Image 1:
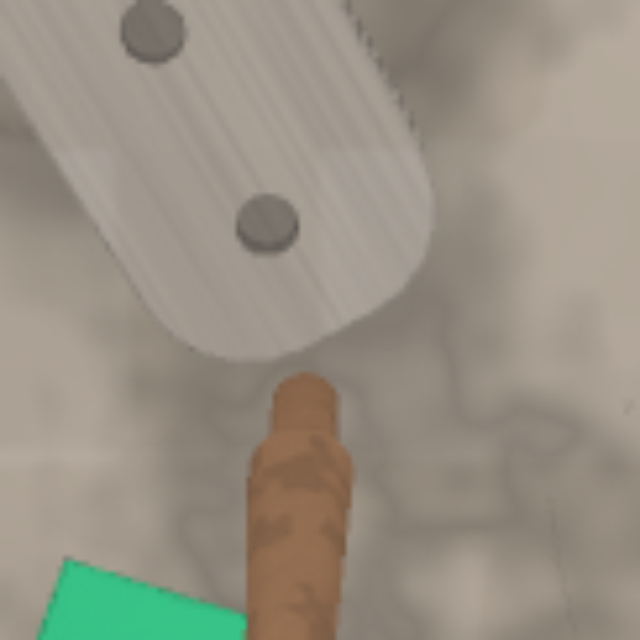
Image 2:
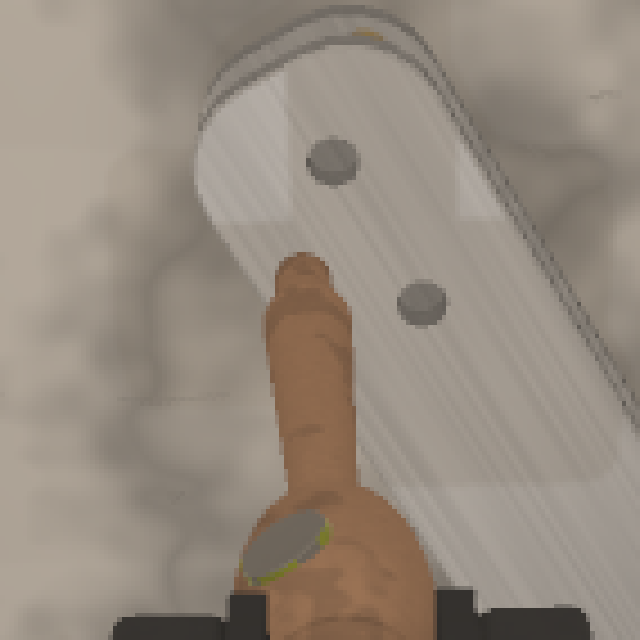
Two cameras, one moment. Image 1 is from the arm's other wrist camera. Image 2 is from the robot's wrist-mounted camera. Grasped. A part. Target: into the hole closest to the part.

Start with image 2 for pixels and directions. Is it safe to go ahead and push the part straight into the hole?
Not yet. Swing the part's tail end 3° left and 6° away from the camera, pivoting on its tip. Move the part 2 mm right and 3 mm away from the camera. Then slide it straight in.
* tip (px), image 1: (305, 401)
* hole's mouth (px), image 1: (267, 225)
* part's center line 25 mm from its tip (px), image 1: (292, 610)
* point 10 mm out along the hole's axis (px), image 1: (269, 263)
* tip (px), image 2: (303, 278)
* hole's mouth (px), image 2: (333, 162)
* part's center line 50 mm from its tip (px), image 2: (335, 619)
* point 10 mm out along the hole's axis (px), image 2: (332, 204)
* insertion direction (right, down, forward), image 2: [-0.06, -0.37, 0.93]
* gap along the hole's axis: 31 mm
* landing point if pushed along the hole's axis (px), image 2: (310, 134)
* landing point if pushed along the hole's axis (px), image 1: (294, 261)
